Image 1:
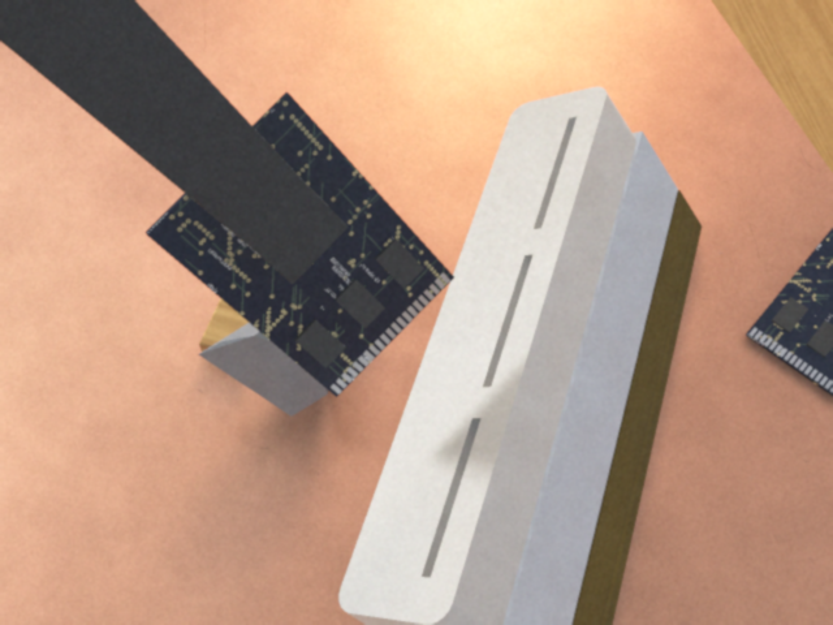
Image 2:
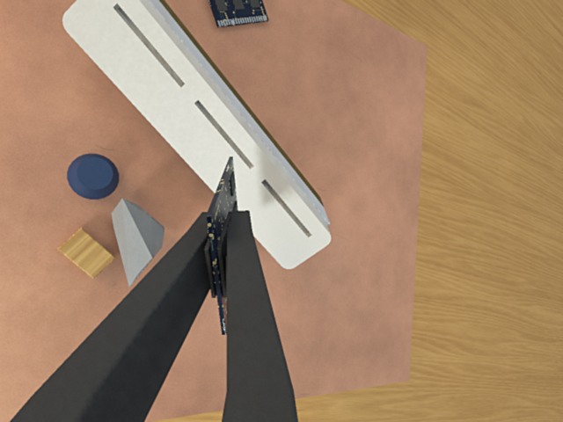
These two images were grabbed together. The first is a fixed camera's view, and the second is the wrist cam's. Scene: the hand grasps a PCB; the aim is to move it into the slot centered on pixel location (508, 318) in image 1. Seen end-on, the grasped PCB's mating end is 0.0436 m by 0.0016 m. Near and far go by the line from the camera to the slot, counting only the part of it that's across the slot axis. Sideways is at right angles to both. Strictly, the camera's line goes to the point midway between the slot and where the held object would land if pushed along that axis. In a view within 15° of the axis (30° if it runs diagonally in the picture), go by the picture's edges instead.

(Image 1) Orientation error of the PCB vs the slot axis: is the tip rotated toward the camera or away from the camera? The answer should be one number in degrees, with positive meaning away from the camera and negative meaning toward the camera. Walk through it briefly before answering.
If it were straight, the PCB would be seen about 52° from end-on
It's seen about 52° from end-on
Its back end leans 52 - 52 = 0°
Answer: 0
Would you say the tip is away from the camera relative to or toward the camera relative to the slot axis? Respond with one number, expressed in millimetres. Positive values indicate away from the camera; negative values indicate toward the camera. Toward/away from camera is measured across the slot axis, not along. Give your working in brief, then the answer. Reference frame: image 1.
Image 1: tip at [394, 336], slot at [508, 318]
Image 2: tip at [235, 200], slot at [225, 135]
Let g be the gap along the axis, d the offset away from image 1's camera, and s the offset to the right in image 1
s ≈ -25.5 mm
In image 1 it looks 16.0 mm out along the axis: 0.74 g + 0.67 d + 0.04 s = 16.0
In image 2 it looks 19.2 mm across the axis (right is positive): -0.85 d - 0.52 s = 19.2
Solving: g = 29.3 mm, d = -7.0 mm
Answer: -7.0
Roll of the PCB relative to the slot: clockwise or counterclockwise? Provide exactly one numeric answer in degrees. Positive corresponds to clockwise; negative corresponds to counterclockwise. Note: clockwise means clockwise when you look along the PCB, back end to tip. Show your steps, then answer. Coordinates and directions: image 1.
Across its tip, its midline runs from [336, 395] to [453, 277]
Matched to the slot, that would run from [367, 408] to [420, 269]
So it's rolled about 36° clockwise
Answer: 36
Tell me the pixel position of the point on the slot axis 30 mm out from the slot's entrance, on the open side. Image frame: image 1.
[452, 255]
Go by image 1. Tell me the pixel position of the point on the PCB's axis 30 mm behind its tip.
[325, 268]
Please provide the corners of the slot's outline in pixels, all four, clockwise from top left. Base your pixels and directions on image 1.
[524, 255], [533, 254], [491, 387], [482, 387]
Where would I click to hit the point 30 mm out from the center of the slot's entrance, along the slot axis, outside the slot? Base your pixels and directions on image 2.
[218, 148]
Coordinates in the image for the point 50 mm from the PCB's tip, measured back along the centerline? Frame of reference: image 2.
[223, 249]
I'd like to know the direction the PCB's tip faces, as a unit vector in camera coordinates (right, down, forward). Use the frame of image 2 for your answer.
[-0.03, -0.39, 0.92]
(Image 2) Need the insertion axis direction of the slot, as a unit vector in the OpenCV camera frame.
[-0.03, -0.39, 0.92]
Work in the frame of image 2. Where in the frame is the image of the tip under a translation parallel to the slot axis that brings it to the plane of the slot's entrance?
[239, 181]
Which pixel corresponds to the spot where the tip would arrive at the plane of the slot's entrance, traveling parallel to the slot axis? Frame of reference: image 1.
[453, 393]
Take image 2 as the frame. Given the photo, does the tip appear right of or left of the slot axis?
right
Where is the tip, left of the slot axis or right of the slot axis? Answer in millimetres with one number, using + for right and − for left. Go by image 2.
15.7
